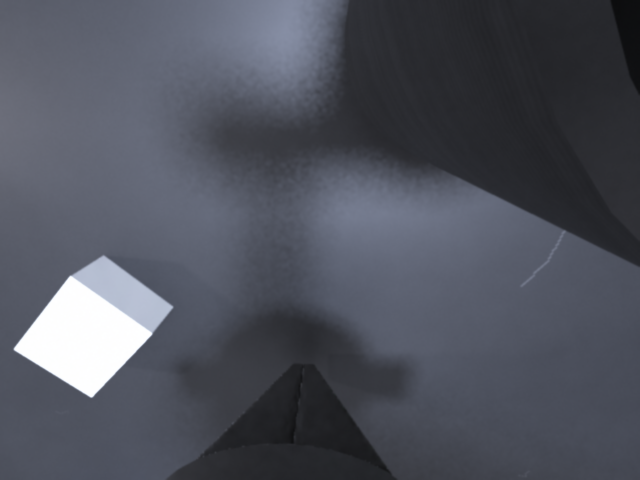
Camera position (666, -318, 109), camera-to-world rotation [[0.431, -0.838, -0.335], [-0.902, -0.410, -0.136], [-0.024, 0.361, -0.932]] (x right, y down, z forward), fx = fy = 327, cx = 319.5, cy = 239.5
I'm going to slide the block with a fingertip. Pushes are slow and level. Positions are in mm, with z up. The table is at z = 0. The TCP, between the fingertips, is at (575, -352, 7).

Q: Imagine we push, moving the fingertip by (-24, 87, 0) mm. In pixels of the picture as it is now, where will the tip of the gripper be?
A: (72, 340)

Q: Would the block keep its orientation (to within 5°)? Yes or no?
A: No

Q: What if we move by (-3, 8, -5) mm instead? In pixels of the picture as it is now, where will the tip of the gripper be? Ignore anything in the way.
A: (284, 365)

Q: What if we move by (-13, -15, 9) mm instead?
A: (324, 431)
